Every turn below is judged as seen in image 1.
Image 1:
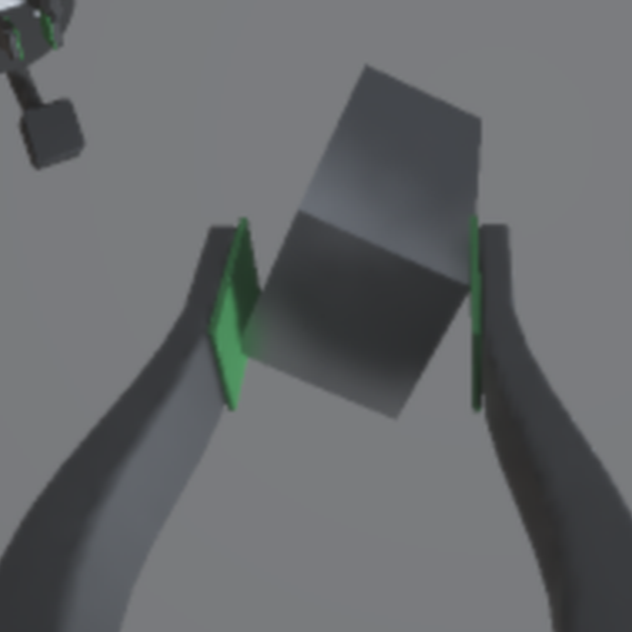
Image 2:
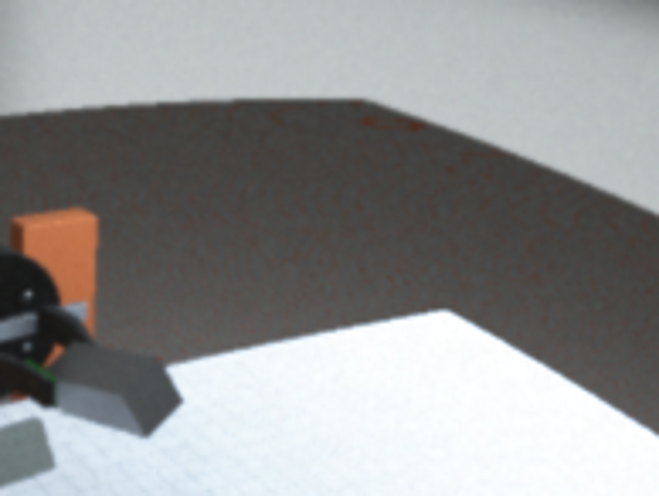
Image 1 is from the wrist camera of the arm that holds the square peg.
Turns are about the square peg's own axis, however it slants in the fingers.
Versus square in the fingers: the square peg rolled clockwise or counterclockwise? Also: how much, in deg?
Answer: Clockwise, 26.5°
